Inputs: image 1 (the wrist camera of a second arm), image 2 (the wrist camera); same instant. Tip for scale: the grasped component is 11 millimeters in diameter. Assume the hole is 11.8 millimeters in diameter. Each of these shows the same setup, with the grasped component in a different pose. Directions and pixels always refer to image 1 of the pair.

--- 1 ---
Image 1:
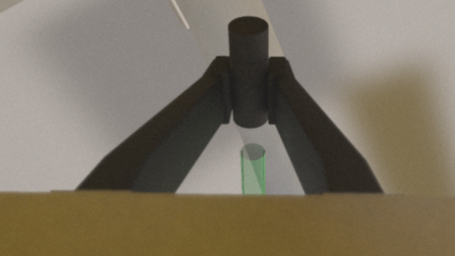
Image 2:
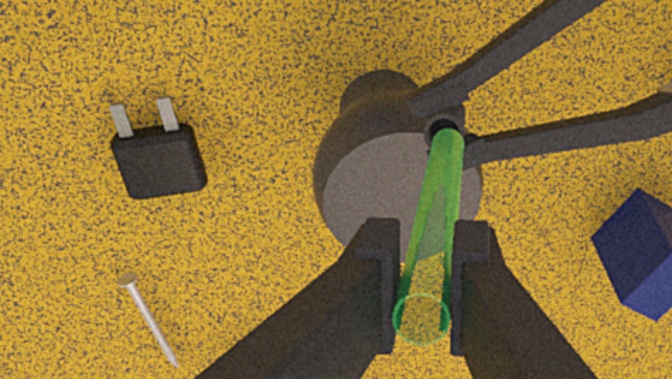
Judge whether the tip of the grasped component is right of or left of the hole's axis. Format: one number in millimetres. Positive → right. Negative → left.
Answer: 0.5

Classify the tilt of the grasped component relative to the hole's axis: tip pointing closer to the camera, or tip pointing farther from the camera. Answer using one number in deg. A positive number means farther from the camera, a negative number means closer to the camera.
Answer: 0.0

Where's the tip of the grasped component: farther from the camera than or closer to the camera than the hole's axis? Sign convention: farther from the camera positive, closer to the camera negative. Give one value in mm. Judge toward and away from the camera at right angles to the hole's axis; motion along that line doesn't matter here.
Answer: -2.1

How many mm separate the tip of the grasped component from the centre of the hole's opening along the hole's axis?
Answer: 17.9 mm

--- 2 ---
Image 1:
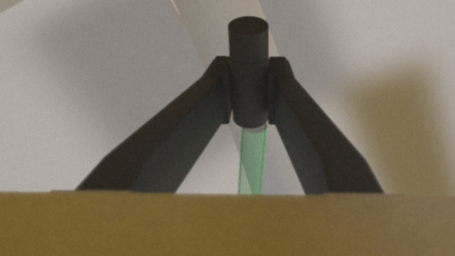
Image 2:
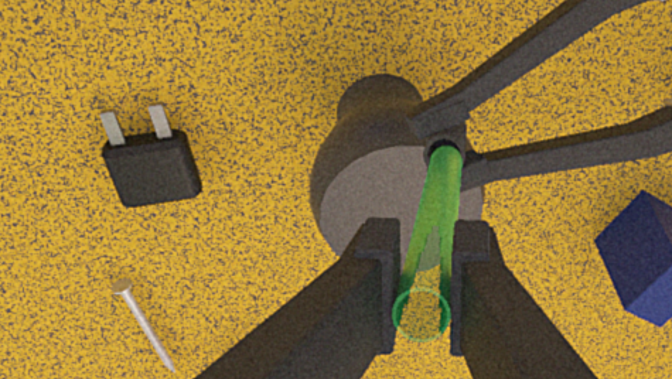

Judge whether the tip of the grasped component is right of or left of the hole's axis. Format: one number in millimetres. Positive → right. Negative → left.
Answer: 1.5

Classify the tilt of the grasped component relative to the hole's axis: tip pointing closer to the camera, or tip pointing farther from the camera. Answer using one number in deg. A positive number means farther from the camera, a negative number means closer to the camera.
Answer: 1.6

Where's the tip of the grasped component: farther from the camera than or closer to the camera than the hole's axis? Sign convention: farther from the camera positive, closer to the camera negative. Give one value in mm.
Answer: -0.5

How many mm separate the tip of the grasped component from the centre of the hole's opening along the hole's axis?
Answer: 4.0 mm

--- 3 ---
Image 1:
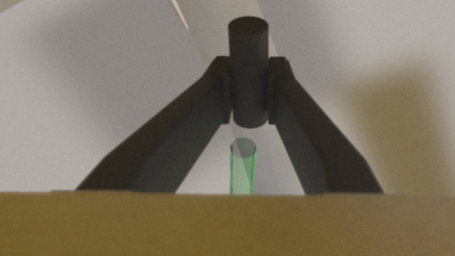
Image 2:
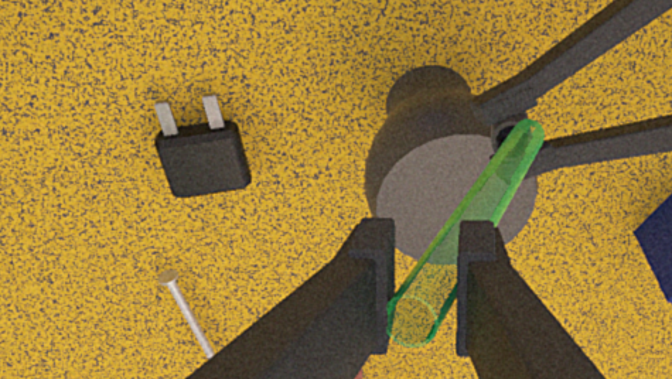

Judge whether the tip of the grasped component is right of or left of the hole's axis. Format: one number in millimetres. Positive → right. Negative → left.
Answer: -3.5

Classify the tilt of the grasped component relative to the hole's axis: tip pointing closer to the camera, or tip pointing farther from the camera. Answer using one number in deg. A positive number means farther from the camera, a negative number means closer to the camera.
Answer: -10.4

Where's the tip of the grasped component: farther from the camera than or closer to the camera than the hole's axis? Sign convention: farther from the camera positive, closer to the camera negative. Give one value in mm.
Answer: -6.5

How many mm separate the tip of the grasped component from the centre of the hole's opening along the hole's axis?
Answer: 11.2 mm

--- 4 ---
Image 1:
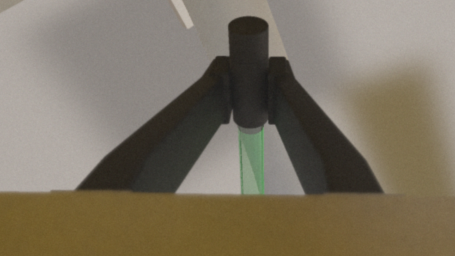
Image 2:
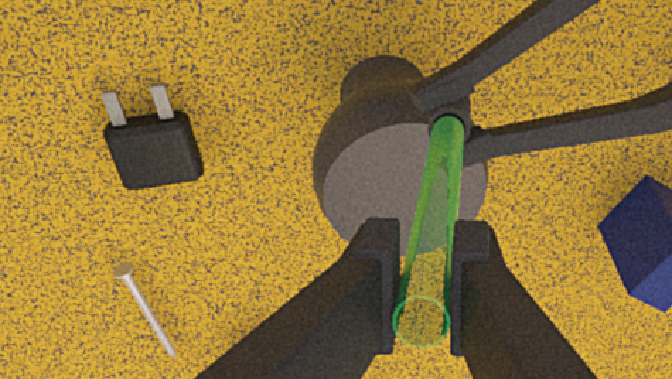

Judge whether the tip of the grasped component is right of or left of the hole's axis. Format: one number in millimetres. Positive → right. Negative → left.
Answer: 0.0

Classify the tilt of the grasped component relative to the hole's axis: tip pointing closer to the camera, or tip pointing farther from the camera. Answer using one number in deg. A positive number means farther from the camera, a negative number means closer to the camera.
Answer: 0.0

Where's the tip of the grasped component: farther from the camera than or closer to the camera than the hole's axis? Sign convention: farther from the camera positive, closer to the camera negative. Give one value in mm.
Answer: 0.0

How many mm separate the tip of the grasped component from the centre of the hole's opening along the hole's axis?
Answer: 4.9 mm

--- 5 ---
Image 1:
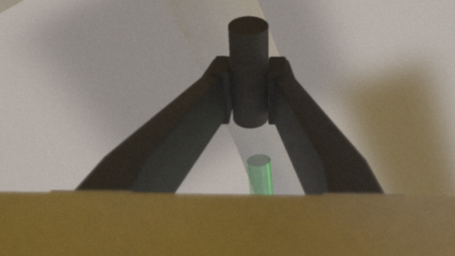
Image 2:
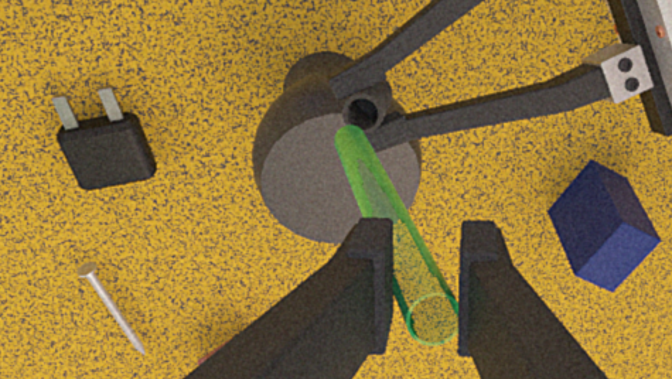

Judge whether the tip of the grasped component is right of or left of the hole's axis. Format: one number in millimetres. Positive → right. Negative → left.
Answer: 3.1

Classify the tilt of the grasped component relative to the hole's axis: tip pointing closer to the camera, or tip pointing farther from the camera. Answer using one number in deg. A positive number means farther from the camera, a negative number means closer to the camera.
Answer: 12.7

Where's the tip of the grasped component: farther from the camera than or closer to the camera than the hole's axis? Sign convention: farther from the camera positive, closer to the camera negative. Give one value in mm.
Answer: 2.3

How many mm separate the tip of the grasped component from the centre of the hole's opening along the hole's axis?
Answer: 27.4 mm
